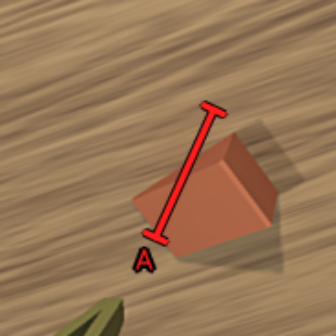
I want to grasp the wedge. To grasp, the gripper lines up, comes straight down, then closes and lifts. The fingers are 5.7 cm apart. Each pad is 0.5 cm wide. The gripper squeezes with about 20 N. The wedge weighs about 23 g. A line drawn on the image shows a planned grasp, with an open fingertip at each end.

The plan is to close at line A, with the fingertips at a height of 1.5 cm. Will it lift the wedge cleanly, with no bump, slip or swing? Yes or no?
No
